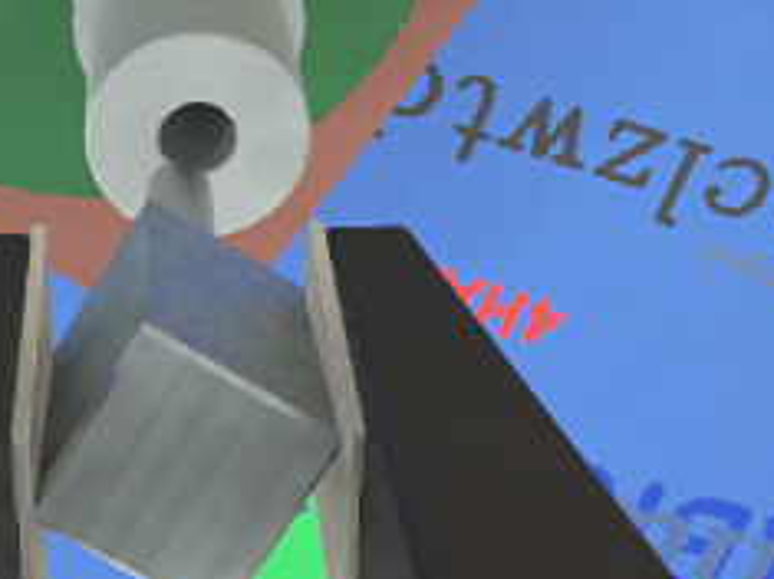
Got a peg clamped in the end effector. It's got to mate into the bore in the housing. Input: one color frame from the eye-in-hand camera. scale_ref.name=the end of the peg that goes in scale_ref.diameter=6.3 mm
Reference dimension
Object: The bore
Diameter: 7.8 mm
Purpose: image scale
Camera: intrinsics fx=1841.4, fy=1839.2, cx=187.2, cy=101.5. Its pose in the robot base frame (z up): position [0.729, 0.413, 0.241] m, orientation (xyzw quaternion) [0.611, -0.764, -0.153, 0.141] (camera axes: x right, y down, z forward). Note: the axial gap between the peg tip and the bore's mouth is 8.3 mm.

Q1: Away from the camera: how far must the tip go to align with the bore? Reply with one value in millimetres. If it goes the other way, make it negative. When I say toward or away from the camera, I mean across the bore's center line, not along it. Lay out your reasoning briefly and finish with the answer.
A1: Tip at [179, 193], bore at [198, 139]
Gap along the axis ≈ 8.3 mm
Pushed straight in, it lands at [177, 155]
Its miss has a component of 15.0 px away from the camera
Scale that way ≈ 9.12 px/mm
Offset = 15.0 / 9.12 = 1.6 mm
Answer: -1.6
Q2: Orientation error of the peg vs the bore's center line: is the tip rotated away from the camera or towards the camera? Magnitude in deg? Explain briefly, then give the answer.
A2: If it were straight, the peg would be seen about 27° from end-on
It's seen about 16° from end-on
Its rear end leans 27 - 16 = 11° towards the camera, so its tip points away from the camera
Answer: Away, 11°
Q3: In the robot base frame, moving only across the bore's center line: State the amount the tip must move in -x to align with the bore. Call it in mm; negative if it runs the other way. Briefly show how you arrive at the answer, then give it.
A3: Move right ≈ 2.2 mm, along [-0.15, -0.99, 0.00]
Move away from the camera ≈ -1.6 mm, along [-0.99, 0.15, 0.00]
x: 2.2 × -0.15 + -1.6 × -0.99 = 1.3 mm
Answer: -1.3
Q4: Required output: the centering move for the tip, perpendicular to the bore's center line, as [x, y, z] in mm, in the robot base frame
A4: [1.3, -2.4, 0.0]
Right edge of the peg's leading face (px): [212, 191]
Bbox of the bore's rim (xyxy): [159, 103, 237, 174]
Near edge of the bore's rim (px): [195, 103]
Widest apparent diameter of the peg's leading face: 66 px
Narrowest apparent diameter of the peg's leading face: 63 px
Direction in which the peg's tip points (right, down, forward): [-0.01, -0.22, 0.98]
